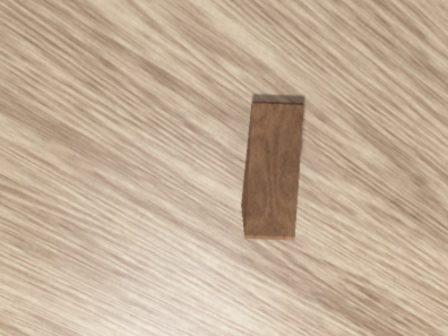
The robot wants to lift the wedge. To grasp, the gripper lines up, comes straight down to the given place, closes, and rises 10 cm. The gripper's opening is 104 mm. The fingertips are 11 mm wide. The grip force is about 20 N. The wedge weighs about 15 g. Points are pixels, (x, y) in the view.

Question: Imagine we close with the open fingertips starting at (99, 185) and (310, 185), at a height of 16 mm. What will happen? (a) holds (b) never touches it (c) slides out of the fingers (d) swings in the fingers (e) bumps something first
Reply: a
